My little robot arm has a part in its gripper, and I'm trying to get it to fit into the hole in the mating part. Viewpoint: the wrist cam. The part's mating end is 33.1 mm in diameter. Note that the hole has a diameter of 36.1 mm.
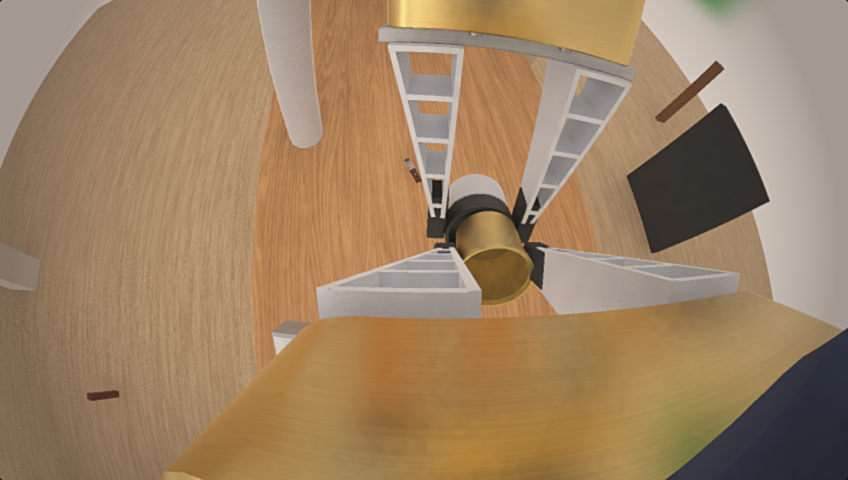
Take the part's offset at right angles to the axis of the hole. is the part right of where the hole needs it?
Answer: yes
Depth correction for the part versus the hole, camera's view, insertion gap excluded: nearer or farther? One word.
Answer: farther
